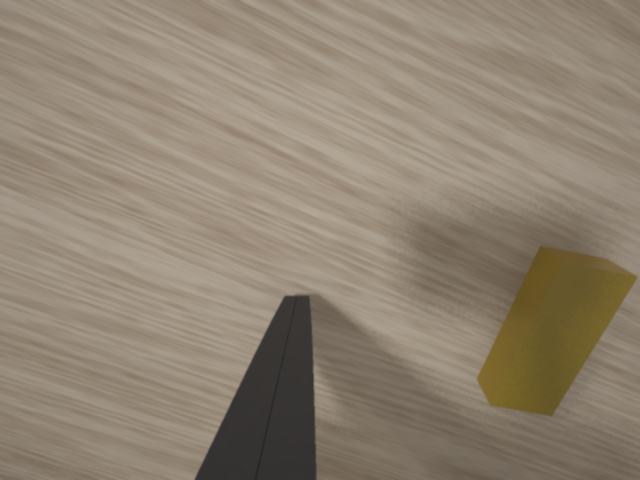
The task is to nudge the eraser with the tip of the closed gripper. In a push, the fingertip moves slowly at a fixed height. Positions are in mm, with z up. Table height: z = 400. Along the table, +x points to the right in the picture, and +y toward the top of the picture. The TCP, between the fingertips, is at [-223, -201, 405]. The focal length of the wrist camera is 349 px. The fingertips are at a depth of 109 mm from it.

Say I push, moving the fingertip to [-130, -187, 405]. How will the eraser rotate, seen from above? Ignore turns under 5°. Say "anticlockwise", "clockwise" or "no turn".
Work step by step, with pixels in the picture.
The push goes from [298, 312] to [616, 278].
In the picture, it goes mostly right.
The center of mass is at [546, 334].
The push's line passes above the center of mass.
Pushing right, above the center of mass, turns it clockwise.
Answer: clockwise
